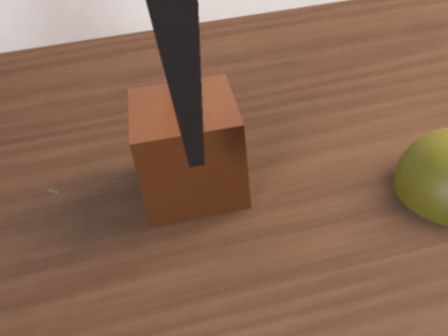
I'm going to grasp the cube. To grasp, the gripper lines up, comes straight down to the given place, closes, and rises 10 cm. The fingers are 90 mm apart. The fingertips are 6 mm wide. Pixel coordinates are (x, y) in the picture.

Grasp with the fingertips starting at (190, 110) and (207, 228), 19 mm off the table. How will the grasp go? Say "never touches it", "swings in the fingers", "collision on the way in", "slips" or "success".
success
